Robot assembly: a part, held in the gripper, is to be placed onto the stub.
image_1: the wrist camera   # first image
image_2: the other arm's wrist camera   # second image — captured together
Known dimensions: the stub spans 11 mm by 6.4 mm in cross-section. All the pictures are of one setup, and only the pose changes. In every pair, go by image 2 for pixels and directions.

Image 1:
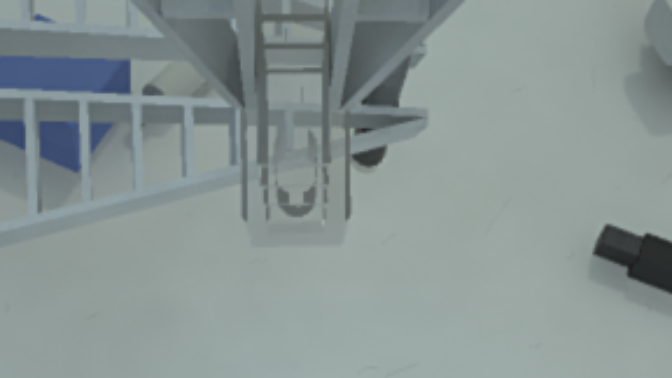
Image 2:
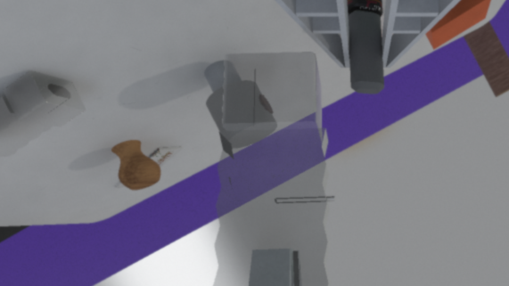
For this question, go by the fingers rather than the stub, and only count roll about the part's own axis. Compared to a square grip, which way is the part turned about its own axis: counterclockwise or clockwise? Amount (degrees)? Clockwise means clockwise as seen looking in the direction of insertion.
1° counterclockwise

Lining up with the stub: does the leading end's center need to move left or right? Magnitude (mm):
26 mm right

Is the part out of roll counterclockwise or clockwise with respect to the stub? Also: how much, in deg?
12° counterclockwise

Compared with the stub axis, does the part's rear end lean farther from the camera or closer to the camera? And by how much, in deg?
1° closer
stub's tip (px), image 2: [367, 91]

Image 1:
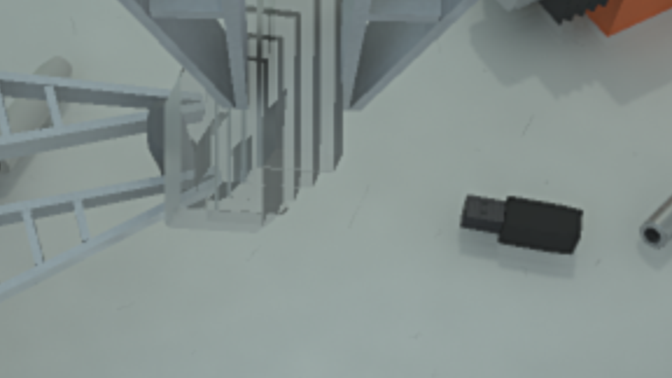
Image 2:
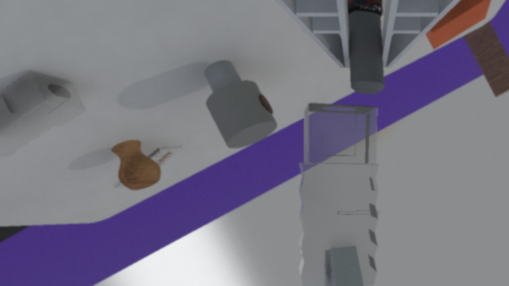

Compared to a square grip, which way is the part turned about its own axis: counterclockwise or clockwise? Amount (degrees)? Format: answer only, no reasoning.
0°

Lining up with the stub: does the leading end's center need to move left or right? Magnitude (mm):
10 mm right

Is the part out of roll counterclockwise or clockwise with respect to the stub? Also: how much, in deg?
0°

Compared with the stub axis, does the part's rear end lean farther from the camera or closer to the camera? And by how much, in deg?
15° farther
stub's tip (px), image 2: [367, 91]
